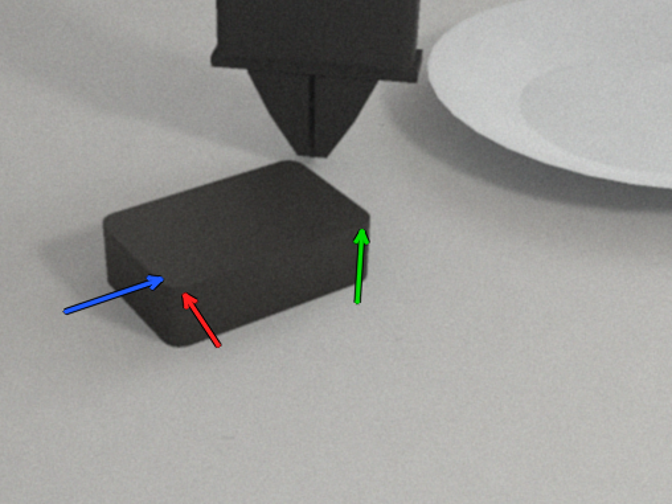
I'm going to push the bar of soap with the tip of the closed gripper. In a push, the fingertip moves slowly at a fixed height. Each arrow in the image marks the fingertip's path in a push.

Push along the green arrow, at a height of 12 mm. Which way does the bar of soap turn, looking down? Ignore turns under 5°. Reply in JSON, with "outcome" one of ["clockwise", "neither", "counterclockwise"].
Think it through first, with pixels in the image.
The push goes from [357, 301] to [362, 231].
In the image, it goes mostly up.
The center of mass is at [237, 248].
The push's line passes right of the center of mass.
Pushing up, right of the center of mass, turns it counterclockwise.
Answer: {"outcome": "counterclockwise"}
